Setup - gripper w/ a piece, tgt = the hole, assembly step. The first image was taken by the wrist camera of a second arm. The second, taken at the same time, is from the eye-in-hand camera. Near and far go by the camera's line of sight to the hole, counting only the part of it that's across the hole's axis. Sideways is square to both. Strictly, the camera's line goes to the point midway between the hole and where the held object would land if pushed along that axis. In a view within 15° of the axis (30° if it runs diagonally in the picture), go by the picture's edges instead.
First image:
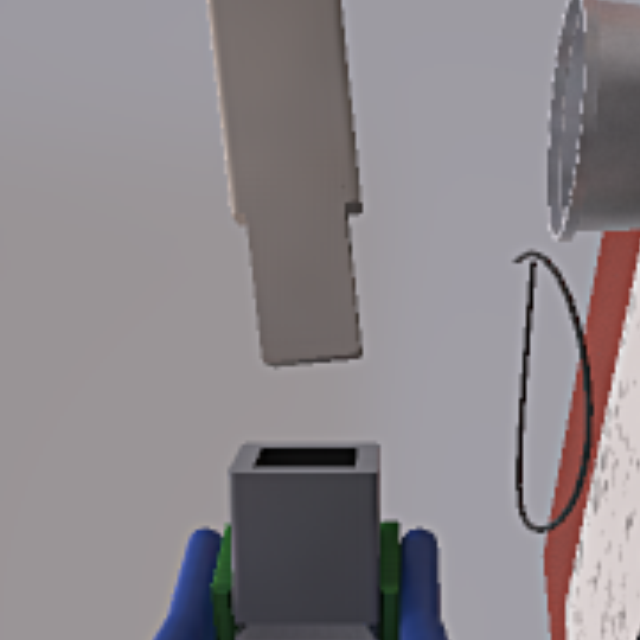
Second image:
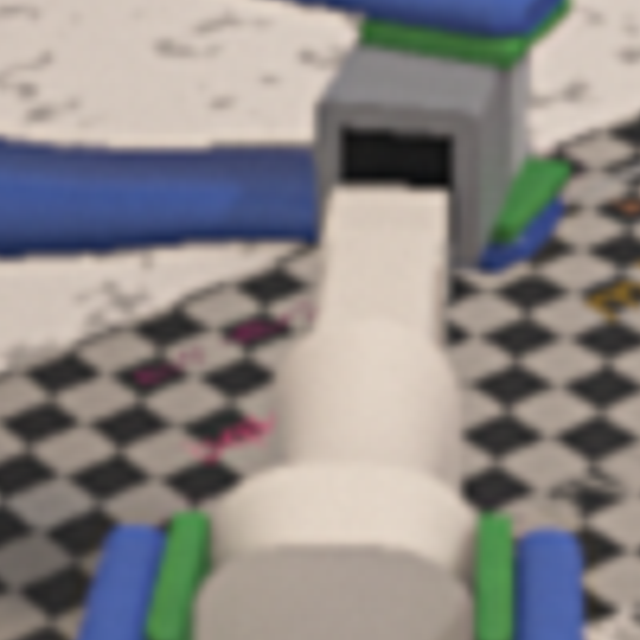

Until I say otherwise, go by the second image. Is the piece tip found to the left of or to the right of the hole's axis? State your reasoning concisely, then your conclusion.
Leading end at (390, 242), hole at (396, 184)
Gap along the axis ≈ 8.9 mm
Pushed straight in, it lands at (415, 194)
Its miss has a component of 21.1 px right
Scale that way ≈ 12.26 px/mm
Offset = 21.1 / 12.26 = 1.7 mm
=> Right
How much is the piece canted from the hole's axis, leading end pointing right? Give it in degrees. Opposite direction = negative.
-7
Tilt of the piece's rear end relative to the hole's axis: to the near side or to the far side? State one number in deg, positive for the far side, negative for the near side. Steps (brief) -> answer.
Leading end at (390, 242)
50 mm back along its center line: (357, 525)
If it were straight, that would be at (212, 585)
The difference has a component of 110.6 px to the near side
At about 12.63 px/mm, that's 110.6 / 12.63 = 8.8 mm
Its rear end leans asin(8.8 / 50) = 10° that way, so its leading end points to the far side
=> -10
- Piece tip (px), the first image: (314, 360)
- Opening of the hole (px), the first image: (306, 457)
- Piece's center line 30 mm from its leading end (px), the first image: (278, 30)
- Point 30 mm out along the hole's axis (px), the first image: (299, 124)
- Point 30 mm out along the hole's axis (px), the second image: (303, 358)
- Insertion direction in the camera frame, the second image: [0.21, -0.59, 0.78]
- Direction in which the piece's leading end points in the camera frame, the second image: [0.02, -0.52, 0.85]
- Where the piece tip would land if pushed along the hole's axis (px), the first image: (316, 454)
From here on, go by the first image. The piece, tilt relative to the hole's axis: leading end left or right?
Right
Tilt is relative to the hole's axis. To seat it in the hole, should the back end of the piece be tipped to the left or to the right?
right
